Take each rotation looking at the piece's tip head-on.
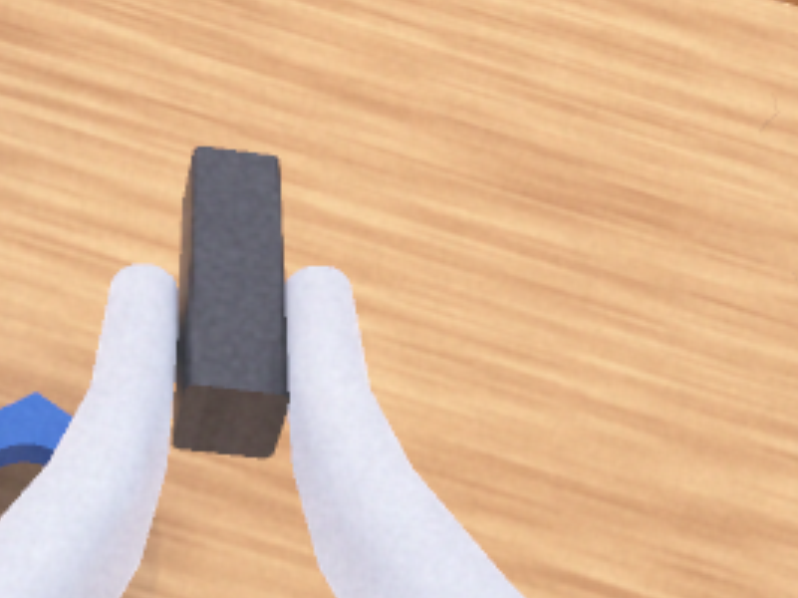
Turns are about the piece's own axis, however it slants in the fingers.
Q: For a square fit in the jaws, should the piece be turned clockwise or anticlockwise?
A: Clockwise

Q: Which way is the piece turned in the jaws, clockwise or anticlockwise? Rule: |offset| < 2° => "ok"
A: Anticlockwise
